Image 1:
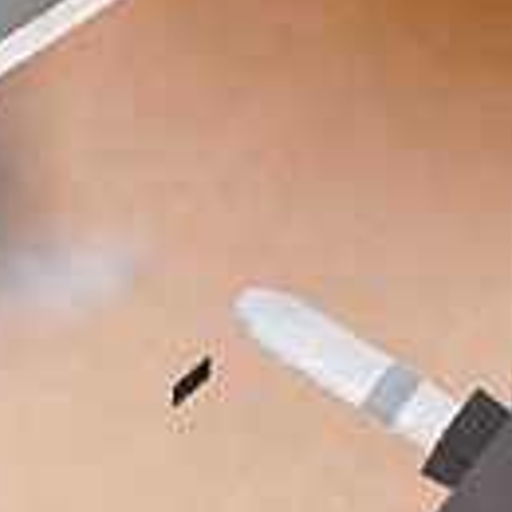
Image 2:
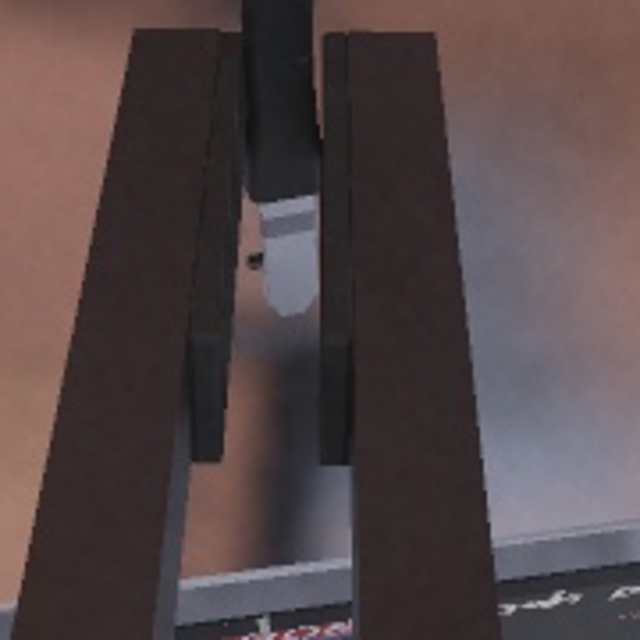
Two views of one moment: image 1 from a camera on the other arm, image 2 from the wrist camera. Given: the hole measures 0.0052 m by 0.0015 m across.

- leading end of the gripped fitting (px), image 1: (242, 297)
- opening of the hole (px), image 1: (192, 381)
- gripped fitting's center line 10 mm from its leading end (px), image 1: (370, 379)
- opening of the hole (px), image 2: (274, 259)
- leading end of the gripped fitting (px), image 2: (292, 311)
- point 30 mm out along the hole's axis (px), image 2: (311, 113)
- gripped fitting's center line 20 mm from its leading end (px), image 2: (284, 151)
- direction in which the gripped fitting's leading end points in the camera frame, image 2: [0.05, 0.80, 0.60]
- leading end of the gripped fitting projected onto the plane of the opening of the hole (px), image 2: (288, 327)
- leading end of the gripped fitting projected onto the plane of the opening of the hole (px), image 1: (190, 284)

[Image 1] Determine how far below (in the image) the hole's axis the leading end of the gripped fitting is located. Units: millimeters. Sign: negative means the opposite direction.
-6.2

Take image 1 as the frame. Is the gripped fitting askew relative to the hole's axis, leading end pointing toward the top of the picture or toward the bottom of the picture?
up

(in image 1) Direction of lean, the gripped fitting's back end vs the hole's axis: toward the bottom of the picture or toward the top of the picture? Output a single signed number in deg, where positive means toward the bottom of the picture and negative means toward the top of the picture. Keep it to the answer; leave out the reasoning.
18

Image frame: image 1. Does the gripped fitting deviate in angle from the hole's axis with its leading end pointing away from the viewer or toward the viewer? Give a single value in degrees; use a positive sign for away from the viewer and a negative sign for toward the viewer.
-17

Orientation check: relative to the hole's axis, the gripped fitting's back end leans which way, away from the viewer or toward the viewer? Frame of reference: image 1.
away

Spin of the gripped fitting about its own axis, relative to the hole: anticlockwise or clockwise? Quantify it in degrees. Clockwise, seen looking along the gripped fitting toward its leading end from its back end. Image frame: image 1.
4 deg anticlockwise

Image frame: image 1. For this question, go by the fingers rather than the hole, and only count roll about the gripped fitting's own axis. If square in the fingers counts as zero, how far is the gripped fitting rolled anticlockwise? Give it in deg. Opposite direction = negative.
15

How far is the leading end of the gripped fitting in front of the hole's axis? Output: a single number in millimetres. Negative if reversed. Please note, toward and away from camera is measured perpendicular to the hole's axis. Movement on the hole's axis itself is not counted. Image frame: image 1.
3.9

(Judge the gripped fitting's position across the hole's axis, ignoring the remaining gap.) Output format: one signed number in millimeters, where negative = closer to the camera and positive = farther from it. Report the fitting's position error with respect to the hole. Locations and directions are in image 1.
-3.9

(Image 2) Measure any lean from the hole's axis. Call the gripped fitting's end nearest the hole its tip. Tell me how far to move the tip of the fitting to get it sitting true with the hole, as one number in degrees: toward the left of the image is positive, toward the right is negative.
14°

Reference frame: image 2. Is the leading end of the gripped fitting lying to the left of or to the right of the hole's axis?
right

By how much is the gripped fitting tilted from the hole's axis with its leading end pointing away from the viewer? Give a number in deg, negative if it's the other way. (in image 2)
-20
